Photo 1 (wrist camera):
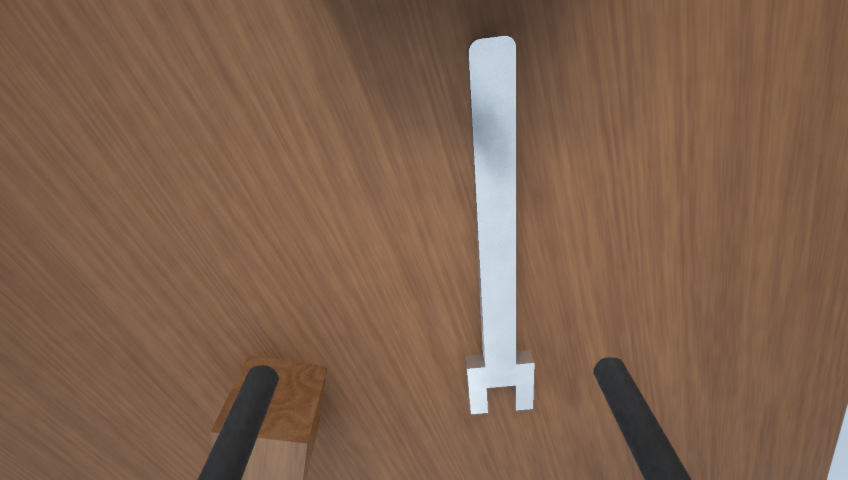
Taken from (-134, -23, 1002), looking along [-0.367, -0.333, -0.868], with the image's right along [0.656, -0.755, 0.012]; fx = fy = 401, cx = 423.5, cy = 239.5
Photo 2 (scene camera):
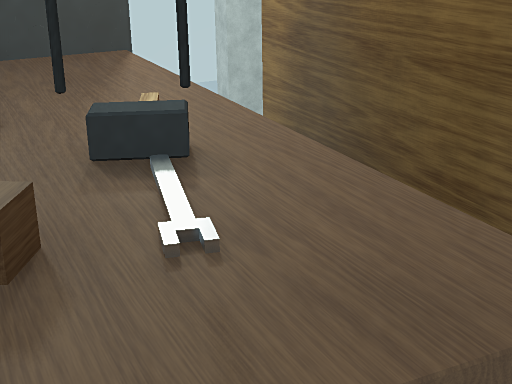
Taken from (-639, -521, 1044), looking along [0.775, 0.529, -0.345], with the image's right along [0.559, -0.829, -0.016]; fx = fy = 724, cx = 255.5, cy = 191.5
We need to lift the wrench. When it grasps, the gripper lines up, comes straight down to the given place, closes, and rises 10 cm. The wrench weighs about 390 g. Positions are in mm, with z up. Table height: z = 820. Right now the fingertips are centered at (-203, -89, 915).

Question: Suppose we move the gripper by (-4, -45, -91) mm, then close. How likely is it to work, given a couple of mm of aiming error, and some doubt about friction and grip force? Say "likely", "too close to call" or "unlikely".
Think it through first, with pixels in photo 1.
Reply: Open fingertips: (398, 283) and (573, 279)
Their height above the table: 5 mm
Way in: clear.
The fingers overlap it by 6 mm from their tips.
Width at the pads: 17 mm
Once gripped, the pads press on it about 5° from head-on.
Weight: about 390 g
Center of mass: (496, 283), 1 mm horizontally from the middle of where it's gripped
The pads can hold that.
Answer: likely

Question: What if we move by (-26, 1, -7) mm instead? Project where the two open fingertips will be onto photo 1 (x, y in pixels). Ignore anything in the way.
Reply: (244, 395) and (520, 389)

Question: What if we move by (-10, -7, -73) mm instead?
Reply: (326, 271) and (525, 266)

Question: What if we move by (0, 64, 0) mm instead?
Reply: (57, 256) and (434, 247)

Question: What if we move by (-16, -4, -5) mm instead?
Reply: (268, 393) and (553, 386)

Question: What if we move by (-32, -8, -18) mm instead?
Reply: (267, 389) and (517, 383)

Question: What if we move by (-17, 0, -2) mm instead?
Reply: (255, 393) and (547, 387)
